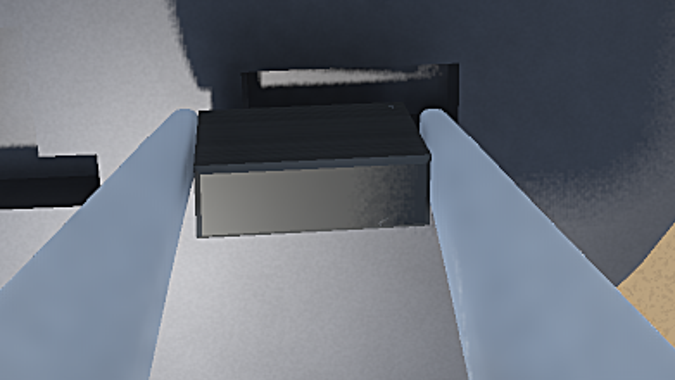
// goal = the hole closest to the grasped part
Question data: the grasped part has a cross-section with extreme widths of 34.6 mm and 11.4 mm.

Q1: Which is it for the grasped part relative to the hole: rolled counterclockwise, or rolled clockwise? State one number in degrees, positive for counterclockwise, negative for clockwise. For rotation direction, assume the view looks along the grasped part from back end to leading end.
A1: -2
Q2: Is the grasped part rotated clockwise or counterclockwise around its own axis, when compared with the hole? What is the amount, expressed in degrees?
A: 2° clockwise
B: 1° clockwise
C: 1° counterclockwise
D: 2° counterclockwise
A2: A
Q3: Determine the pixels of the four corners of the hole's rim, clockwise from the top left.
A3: (241, 72), (459, 63), (458, 139), (246, 148)
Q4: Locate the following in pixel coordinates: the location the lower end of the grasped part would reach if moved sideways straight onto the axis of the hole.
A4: (352, 117)
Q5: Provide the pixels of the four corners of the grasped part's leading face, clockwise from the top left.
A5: (204, 113), (396, 105), (395, 156), (206, 166)
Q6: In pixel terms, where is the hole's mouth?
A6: (351, 106)
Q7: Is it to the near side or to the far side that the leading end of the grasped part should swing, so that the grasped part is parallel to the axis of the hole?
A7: near side
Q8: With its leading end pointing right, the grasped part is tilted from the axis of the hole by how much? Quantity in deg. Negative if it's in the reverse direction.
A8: -5
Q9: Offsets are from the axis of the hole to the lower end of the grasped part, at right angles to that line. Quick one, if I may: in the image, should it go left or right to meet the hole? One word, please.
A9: right
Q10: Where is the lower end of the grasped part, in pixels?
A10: (301, 135)
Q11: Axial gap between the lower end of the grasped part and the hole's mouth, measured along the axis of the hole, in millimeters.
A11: 4.4 mm
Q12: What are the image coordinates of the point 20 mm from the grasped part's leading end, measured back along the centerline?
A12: (313, 191)
